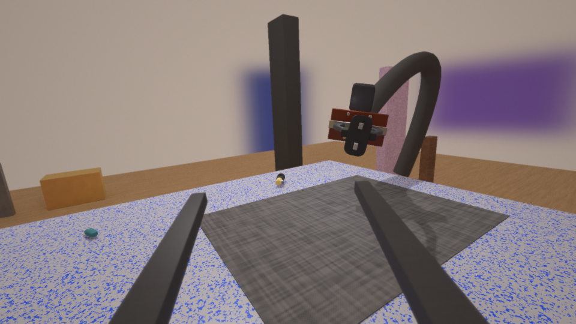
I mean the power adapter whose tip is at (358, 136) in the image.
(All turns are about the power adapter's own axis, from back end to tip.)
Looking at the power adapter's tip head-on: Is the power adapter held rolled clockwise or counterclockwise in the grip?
clockwise
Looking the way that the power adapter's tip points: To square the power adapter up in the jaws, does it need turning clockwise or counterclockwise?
clockwise
